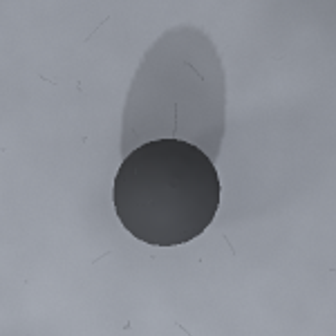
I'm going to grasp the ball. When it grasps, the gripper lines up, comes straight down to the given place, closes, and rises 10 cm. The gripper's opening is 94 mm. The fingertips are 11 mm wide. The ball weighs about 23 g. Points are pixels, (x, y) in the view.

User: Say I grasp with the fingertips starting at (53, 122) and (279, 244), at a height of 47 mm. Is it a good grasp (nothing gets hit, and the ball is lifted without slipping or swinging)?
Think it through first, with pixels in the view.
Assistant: Way in: clear.
Between the pads: nothing. They close 5 mm short of it.
Answer: No.
